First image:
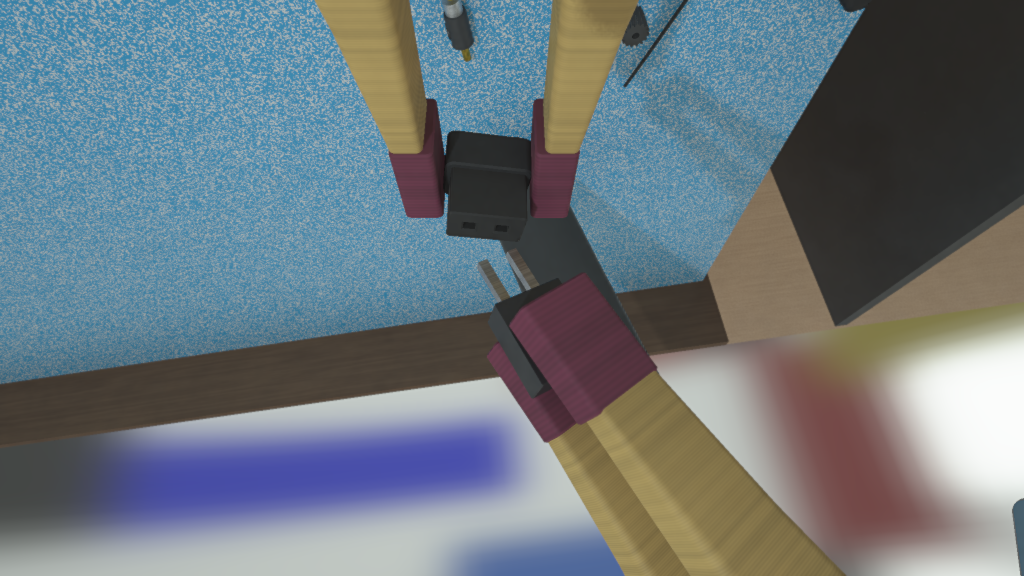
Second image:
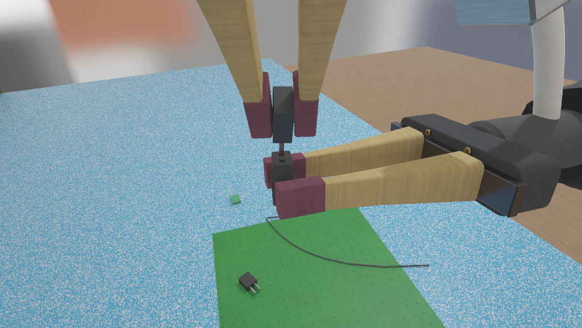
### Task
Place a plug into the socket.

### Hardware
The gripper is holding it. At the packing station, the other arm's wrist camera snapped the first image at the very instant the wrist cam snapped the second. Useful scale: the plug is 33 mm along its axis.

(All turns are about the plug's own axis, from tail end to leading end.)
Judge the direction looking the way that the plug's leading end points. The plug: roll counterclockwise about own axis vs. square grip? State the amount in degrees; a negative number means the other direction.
2
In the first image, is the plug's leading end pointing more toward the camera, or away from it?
away
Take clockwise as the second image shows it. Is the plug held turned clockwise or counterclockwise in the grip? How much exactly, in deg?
2° counterclockwise
